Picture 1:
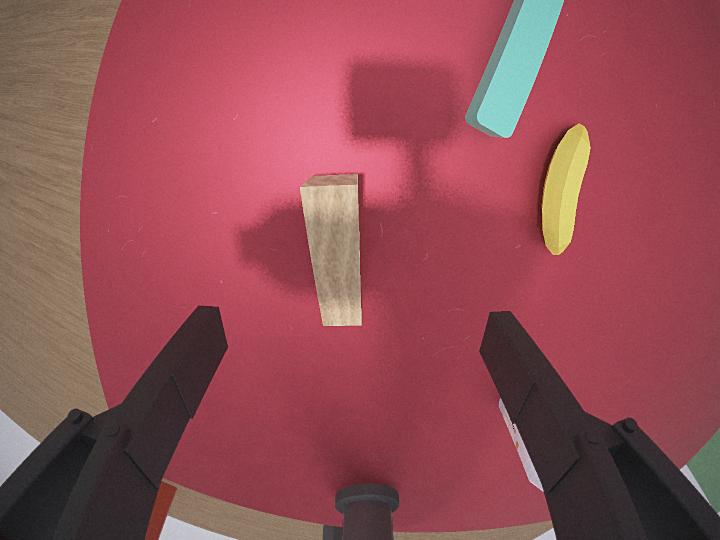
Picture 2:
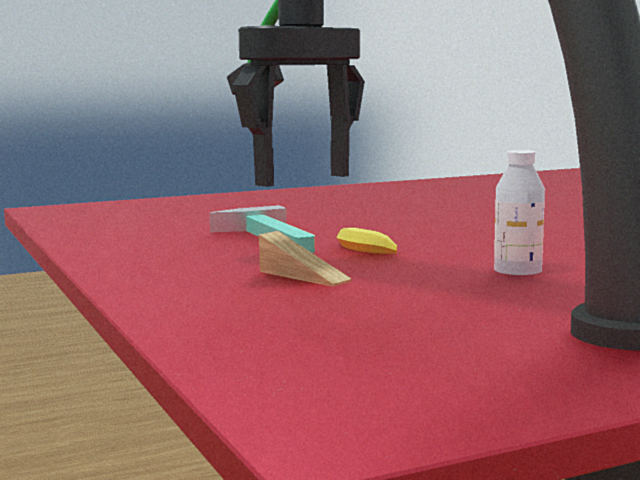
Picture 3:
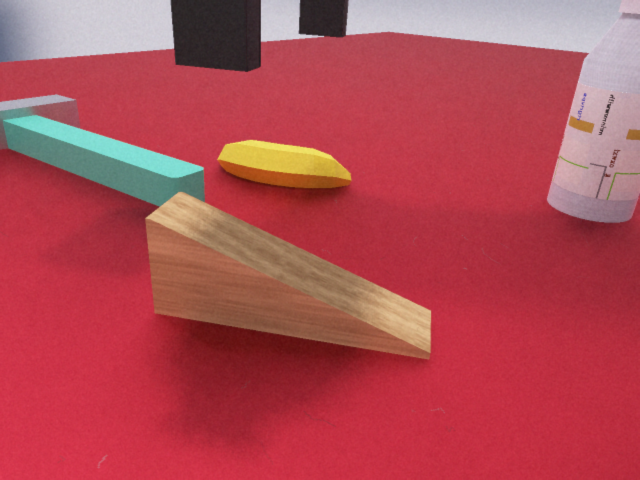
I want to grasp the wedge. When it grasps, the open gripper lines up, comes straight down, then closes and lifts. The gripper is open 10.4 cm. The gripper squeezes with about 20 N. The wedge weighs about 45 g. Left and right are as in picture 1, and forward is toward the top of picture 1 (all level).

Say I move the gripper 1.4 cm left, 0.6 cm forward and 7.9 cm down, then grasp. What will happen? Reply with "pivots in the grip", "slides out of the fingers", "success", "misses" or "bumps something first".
success

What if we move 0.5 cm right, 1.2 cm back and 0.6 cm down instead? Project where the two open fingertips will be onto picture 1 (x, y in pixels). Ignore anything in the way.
[246, 342] and [484, 345]

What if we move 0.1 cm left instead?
[221, 327] and [481, 332]
